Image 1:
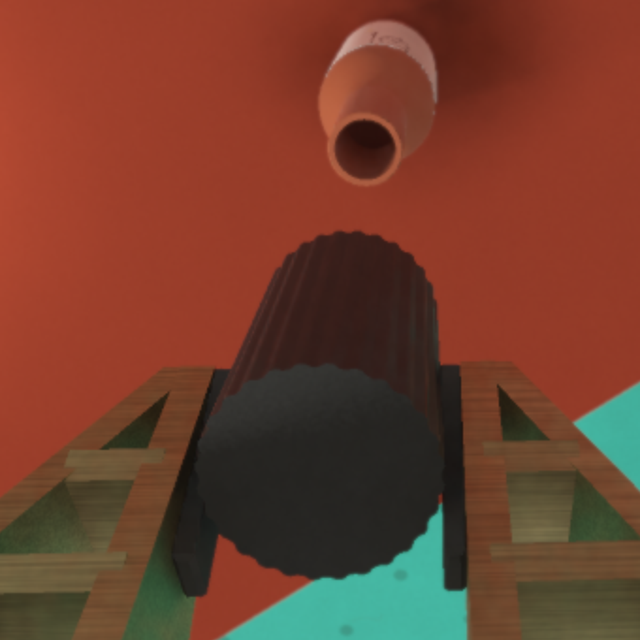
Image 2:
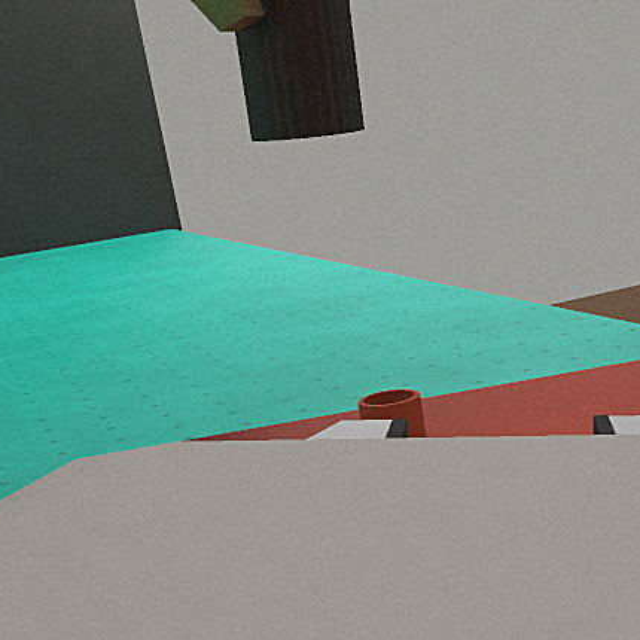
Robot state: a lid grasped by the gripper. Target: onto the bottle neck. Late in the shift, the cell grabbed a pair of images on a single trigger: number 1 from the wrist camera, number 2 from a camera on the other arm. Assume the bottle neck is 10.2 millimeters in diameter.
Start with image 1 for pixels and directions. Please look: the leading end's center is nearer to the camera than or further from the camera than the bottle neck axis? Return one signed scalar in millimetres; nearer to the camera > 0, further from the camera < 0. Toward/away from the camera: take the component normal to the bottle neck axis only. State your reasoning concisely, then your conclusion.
Image 1: leading end at (351, 313), bottle neck at (365, 149)
Image 2: leading end at (308, 134), bottle neck at (388, 397)
Let g be the gap along the axis, d the offset away from image 1's camera, and s the offset to the right in image 1
s ≈ 2.7 mm
In image 1 it looks 15.7 mm out along the axis: 0.25 g + 0.97 d - 0.04 s = 15.7
In image 2 it looks 40.9 mm out along the axis: 0.97 g + 0.17 d - 0.17 s = 40.9
Solving: g = 41.7 mm, d = 5.6 mm
=> -5.6
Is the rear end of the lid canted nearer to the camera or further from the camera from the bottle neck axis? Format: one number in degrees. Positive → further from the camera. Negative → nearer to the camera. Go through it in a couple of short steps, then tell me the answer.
If it were straight, the lid would be seen about 24° from end-on
It's seen about 21° from end-on
Its rear end leans 24 - 21 = 3° nearer to the camera, so its leading end points further from the camera
=> -3
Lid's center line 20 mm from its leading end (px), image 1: (335, 401)
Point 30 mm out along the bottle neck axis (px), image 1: (346, 218)
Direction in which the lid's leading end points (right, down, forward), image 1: [-0.04, -0.37, 0.93]
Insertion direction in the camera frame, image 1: [-0.03, -0.42, 0.91]
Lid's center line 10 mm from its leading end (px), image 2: (298, 64)
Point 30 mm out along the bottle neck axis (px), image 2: (359, 208)
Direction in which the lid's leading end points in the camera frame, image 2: [0.09, 0.93, 0.34]
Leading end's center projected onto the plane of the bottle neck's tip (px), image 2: (352, 399)
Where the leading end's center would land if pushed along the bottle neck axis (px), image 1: (375, 192)
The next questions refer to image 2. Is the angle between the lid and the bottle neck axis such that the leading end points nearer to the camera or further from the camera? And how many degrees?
2 degrees further
